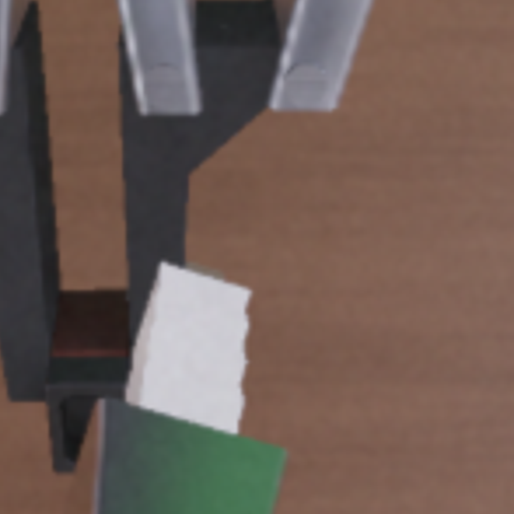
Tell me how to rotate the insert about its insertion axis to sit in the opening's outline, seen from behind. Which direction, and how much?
Counterclockwise, 18 degrees

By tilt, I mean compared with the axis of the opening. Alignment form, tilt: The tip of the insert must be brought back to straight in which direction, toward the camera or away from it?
The tip must be brought back 2° toward the camera.

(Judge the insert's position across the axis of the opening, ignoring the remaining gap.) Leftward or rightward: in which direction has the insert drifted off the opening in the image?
Rightward

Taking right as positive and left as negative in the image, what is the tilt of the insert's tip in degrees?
3°

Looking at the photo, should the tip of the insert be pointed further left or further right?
It should be pointed further left.

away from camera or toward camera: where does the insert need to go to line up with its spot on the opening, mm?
away from camera, 21 mm

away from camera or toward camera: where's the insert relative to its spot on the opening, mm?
toward camera, 21 mm

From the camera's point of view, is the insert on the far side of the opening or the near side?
The near side
